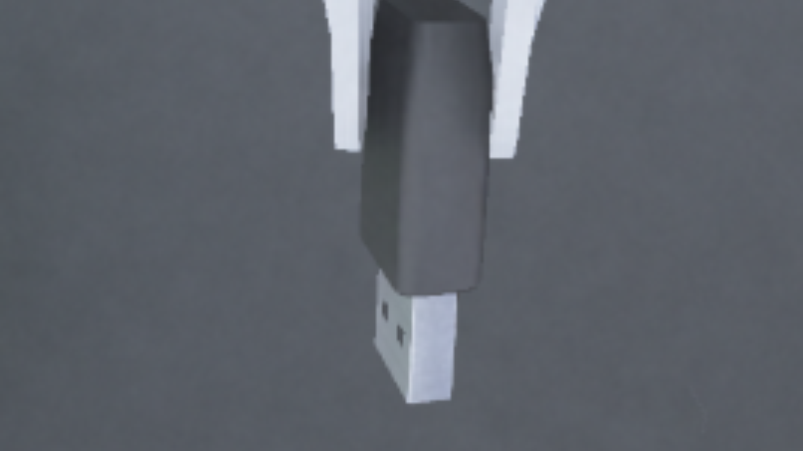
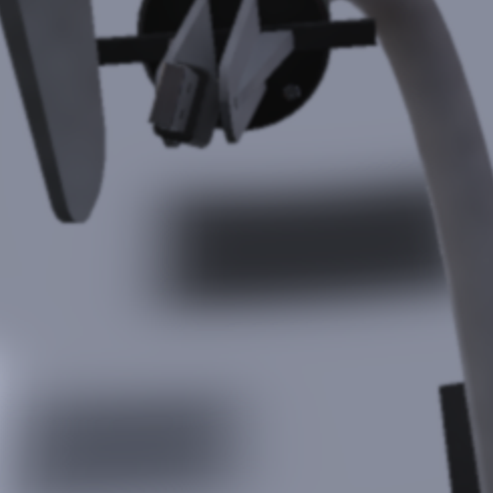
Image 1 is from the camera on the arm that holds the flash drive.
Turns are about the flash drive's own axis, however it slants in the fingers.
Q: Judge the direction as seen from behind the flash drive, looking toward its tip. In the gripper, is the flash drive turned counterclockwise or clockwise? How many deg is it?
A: 19 deg counterclockwise

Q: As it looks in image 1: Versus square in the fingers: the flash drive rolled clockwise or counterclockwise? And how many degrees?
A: 19 deg counterclockwise

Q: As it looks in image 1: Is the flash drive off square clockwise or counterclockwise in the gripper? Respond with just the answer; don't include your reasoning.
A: counterclockwise

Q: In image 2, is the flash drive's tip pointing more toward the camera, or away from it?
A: toward
